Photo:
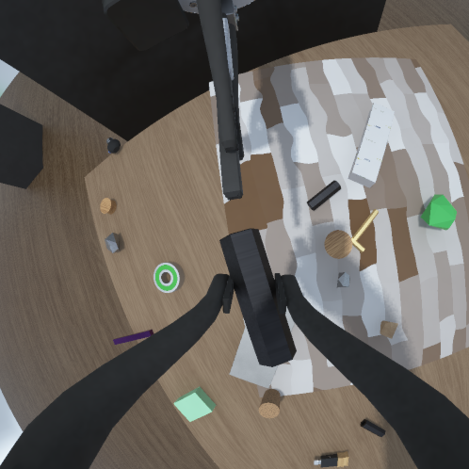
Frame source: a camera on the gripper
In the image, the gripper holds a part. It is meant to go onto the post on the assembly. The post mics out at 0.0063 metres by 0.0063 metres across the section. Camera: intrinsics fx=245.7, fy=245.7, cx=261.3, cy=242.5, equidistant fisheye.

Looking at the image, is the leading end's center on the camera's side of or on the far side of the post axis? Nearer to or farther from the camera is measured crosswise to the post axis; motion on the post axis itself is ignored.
Far side
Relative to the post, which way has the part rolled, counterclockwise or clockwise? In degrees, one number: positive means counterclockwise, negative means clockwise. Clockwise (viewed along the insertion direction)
-15
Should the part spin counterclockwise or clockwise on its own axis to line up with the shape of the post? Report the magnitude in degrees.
15° counterclockwise
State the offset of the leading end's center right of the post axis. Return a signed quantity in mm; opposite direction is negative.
1
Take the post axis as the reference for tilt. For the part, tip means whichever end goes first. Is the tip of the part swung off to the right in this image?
No.
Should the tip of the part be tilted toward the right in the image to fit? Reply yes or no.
yes
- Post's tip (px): (233, 198)
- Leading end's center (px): (239, 234)
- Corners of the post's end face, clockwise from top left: (225, 197), (239, 195), (242, 198), (228, 201)
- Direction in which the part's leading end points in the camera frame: [-0.30, -0.95, 0.09]
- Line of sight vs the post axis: 74°
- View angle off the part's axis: 81°
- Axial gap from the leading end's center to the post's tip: 12 mm
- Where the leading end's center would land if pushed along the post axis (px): (235, 201)
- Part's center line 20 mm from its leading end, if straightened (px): (245, 288)
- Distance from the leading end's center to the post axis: 5 mm
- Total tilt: 10°
